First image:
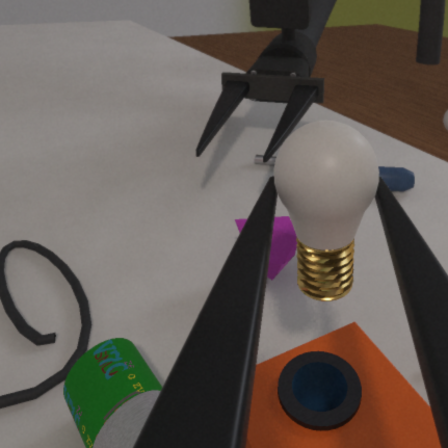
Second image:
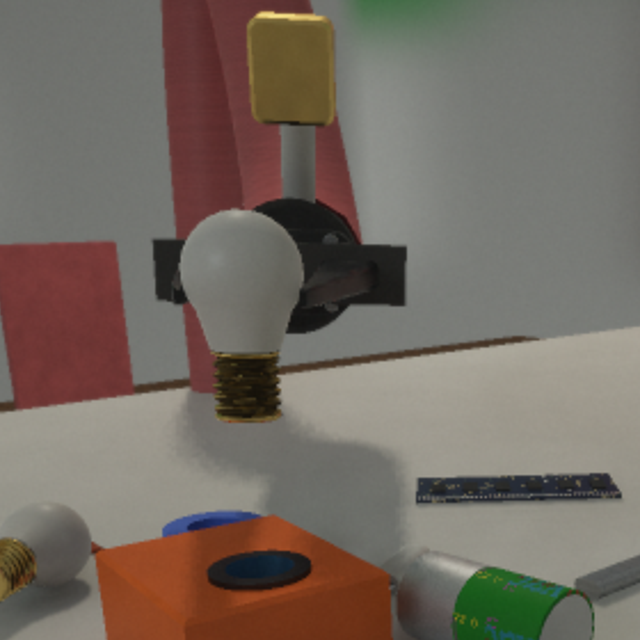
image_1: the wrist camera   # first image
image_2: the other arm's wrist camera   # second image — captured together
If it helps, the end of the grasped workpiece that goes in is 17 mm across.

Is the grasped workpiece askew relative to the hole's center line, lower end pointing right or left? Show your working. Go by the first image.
Lower end at [325, 282]
30 mm back along its center line: [326, 190]
If it were straight, that would be at [330, 190]
The difference has a component of 4.6 px left
At about 3.57 px/mm, that's 4.6 / 3.57 = 1.3 mm
Its top leans asin(1.3 / 30) = 2° that way, so its lower end points right
Answer: right
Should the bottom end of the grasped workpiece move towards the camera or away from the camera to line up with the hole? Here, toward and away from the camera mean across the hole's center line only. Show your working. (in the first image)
The first image: lower end at [325, 282], hole at [319, 385]
The second image: lower end at [248, 417], hole at [259, 566]
Let g be the gap along the axis, d the offset away from the first image's camera, and s the offset to the right in the first image
s ≈ -0.2 mm
In the first image it looks 25.2 mm out along the axis: 0.68 g + 0.74 d = 25.2
In the second image it looks 37.6 mm out along the axis: 0.94 g - 0.32 d + 0.07 s = 37.6
Solving: g = 39.3 mm, d = -2.1 mm
Answer: away
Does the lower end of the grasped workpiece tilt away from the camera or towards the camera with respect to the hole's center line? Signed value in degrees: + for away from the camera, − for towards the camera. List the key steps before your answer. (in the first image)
If it were straight, the grasped workpiece would be seen about 52° from end-on
It's seen about 51° from end-on
Its top leans 52 - 51 = 1° towards the camera, so its lower end points away from the camera
Answer: 1
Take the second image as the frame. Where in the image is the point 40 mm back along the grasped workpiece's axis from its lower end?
[241, 252]
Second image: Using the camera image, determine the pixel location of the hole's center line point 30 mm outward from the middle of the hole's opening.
[249, 454]
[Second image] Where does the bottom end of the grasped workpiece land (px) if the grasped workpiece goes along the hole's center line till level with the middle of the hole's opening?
[261, 564]
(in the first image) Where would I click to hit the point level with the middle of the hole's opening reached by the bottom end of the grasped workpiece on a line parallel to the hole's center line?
[318, 390]
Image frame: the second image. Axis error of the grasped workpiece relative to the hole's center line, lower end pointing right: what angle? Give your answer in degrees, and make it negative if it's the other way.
-3
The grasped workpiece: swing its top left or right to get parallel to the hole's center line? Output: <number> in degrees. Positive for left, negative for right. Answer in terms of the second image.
3
